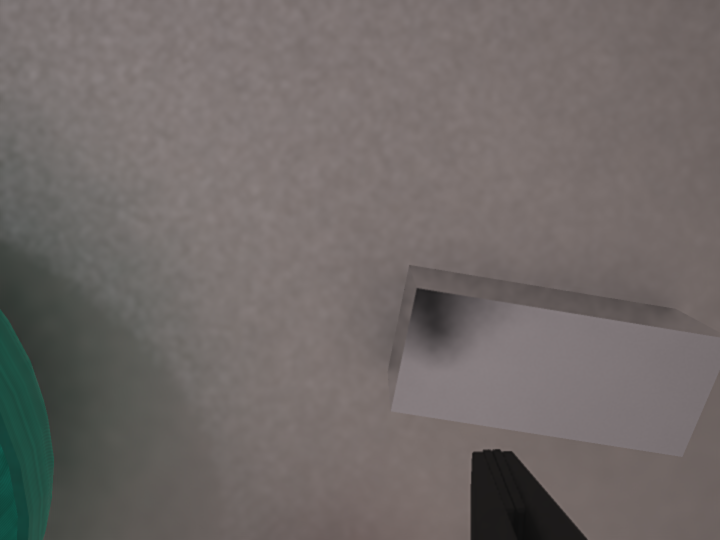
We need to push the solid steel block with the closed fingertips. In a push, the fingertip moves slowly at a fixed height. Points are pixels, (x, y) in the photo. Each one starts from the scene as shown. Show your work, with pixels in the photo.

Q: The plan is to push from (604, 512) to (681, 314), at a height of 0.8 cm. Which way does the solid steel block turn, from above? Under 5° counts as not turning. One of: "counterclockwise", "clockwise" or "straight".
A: Center of mass: (540, 357)
Looking along the push, its line passes 4.3 cm right of the center of mass.
Pushing on the right turns it counterclockwise.
Answer: counterclockwise

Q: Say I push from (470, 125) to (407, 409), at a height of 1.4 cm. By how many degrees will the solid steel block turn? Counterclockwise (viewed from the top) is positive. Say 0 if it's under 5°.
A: Center of mass: (540, 357)
Looking along the push, its line passes 3.9 cm right of the center of mass.
Pushing on the right turns it counterclockwise.
Answer: 46
